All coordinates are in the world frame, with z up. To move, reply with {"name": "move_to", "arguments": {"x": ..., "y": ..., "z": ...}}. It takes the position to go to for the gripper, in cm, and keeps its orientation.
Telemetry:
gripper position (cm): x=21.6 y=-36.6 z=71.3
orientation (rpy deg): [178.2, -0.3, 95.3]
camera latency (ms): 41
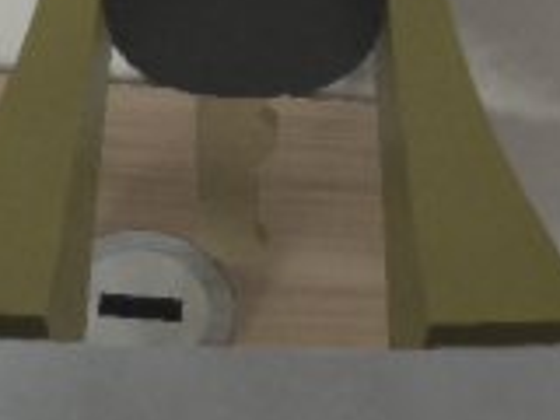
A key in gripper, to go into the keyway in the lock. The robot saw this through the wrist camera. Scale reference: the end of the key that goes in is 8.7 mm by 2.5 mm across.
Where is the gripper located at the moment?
x=21.6 y=-36.6 z=71.3
